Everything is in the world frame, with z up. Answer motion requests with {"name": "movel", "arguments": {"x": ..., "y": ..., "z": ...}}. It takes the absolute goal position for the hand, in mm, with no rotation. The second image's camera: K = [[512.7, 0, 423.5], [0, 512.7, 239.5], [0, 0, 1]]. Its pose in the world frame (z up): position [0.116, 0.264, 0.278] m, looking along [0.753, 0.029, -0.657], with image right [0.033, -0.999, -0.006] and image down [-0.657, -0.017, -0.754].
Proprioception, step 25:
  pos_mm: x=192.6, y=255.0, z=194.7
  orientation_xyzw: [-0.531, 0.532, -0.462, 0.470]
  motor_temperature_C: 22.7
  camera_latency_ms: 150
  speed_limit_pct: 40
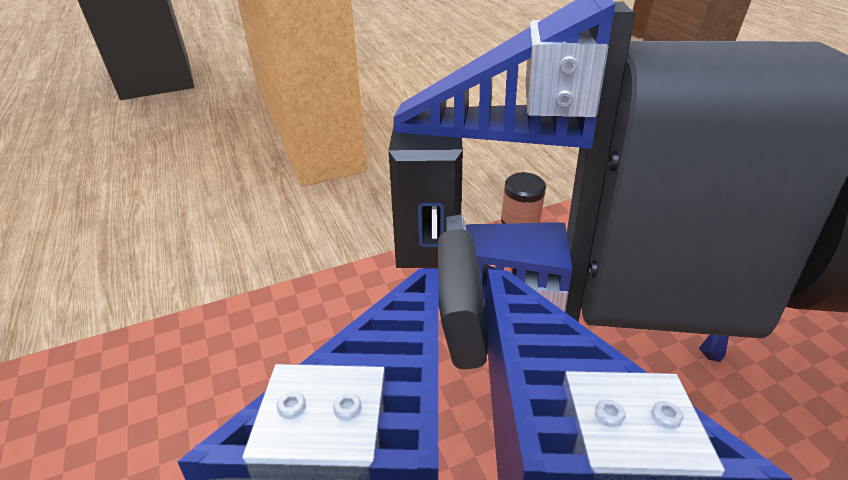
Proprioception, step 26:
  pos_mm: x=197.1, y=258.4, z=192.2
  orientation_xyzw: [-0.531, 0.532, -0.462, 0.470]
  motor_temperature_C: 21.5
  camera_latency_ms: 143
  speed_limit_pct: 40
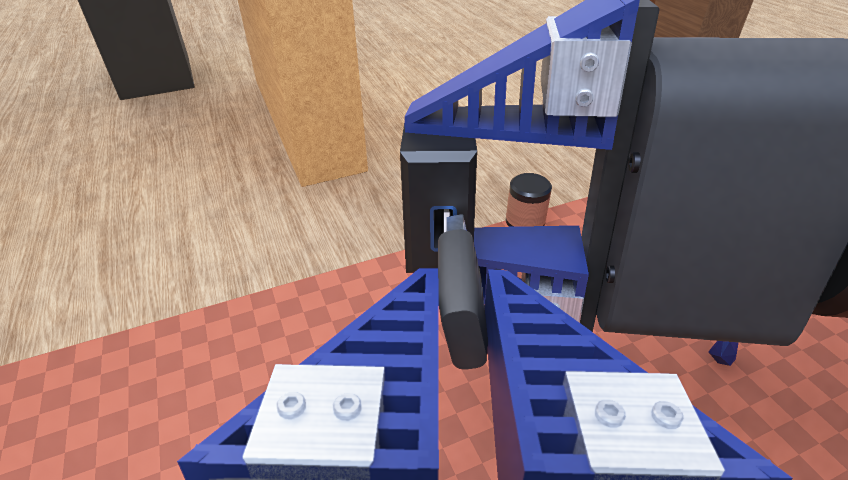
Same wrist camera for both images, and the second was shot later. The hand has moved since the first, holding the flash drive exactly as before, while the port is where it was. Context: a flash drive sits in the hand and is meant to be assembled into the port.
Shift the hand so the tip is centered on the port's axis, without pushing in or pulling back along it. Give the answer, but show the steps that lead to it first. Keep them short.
Now at x=197.1, y=258.4, z=192.2
Move by x=0.0, y=4.1, z=0.2
x: 197.1 + 0.0 = 197.1
y: 258.4 + 4.1 = 262.5
z: 192.2 + 0.2 = 192.4
=> {"name": "movel", "arguments": {"x": 197.1, "y": 262.5, "z": 192.4}}
